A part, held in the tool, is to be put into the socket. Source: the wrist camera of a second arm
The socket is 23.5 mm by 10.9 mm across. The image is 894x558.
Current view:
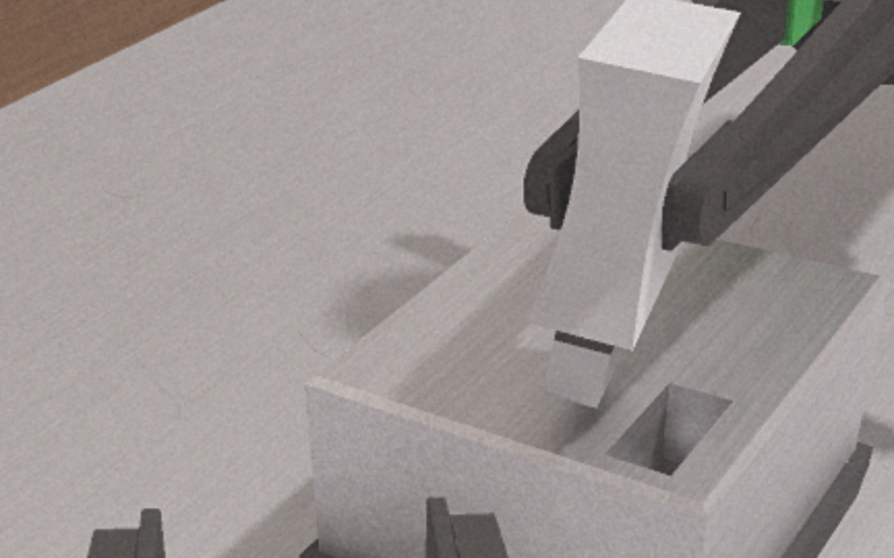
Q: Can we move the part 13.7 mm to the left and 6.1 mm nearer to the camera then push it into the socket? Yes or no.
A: No. That move goes the wrong way. Swing the part's back end 8° to the left and 3° nearer to the camera, pivoting on its tip. Turn it 13° clockwise, as seen from its back end. Move the part 13.7 mm to the right and 6.1 mm nearer to the camera. Then push it straight in.
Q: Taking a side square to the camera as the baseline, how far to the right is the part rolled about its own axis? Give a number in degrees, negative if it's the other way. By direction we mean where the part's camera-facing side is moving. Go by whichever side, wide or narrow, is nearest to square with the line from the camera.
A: -7
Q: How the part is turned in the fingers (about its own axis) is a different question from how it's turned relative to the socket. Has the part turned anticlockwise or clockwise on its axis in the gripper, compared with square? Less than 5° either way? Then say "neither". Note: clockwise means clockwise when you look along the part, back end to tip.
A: anticlockwise
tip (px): [585, 371]
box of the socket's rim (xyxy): [604, 382, 733, 476]
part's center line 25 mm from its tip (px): [618, 228]
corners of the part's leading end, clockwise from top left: [575, 337], [623, 350], [596, 408], [544, 393]
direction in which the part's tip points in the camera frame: [-0.08, 0.80, 0.59]
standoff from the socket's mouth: 5.6 mm
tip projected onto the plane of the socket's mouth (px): [583, 400]
